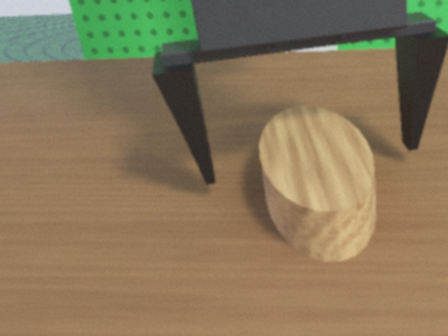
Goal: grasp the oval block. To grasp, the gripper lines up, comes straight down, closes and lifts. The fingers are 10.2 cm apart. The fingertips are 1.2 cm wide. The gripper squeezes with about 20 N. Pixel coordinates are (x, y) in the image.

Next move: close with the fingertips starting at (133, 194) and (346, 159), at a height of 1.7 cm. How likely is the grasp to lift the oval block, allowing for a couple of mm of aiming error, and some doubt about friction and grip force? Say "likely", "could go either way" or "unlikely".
unlikely
